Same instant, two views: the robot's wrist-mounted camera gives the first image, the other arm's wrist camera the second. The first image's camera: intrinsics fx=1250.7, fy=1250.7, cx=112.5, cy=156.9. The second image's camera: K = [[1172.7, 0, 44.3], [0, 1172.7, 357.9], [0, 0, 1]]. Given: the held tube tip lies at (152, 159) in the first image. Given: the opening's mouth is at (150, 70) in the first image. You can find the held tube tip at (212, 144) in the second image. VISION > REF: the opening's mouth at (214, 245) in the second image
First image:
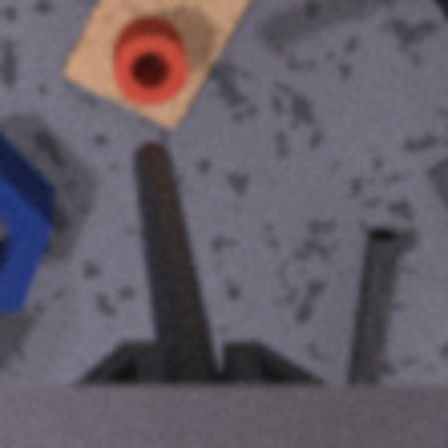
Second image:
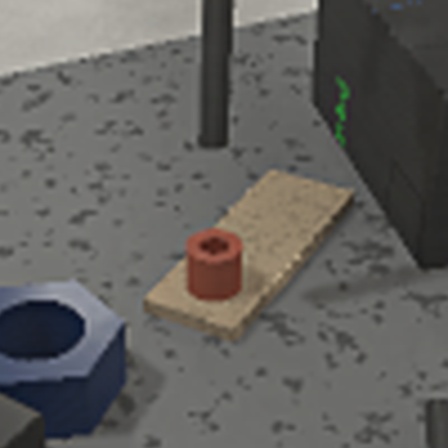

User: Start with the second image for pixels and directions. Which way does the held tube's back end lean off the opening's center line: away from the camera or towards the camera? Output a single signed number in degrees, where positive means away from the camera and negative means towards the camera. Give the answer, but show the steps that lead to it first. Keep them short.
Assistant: If it were straight, the held tube would be seen about 60° from end-on
It's seen about 67° from end-on
Its back end leans 67 - 60 = 7° away from the camera, so its leading end points towards the camera
So: 7

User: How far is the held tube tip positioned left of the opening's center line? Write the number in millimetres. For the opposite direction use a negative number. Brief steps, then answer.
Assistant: Leading end at (212, 144), opening at (214, 245)
Gap along the axis ≈ 34.1 mm
Pushed straight in, it lands at (211, 256)
Its miss has a component of 2.6 px left
Scale that way ≈ 3.74 px/mm
Offset = 2.6 / 3.74 = 0.7 mm
So: 0.7

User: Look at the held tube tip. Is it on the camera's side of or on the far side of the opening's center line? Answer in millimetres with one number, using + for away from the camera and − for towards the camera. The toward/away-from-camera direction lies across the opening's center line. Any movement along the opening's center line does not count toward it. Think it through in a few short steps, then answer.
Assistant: The second image: leading end at (212, 144), opening at (214, 245)
The first image: leading end at (152, 159), opening at (150, 70)
Let g be the gap along the axis, d the offset away from the second image's camera, and s the offset to the right in the second image
s ≈ -0.7 mm
In the second image it looks 25.1 mm out along the axis: 0.82 g + 0.57 d = 25.1
In the first image it looks 16.5 mm out along the axis: 0.34 g - 0.94 d + 0.06 s = 16.5
Solving: g = 34.2 mm, d = -5.2 mm
So: -5.2

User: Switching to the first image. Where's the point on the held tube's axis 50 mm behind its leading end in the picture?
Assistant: (170, 260)

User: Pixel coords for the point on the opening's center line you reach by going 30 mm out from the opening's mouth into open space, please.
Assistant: (155, 125)

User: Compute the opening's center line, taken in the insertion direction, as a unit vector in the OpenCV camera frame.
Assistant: [0.00, -0.41, 0.91]

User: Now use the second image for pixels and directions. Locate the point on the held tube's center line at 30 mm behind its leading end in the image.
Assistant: (217, 25)

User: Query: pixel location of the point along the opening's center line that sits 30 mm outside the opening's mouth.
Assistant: (215, 148)

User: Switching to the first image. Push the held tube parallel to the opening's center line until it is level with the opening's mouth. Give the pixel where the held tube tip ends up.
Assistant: (147, 93)
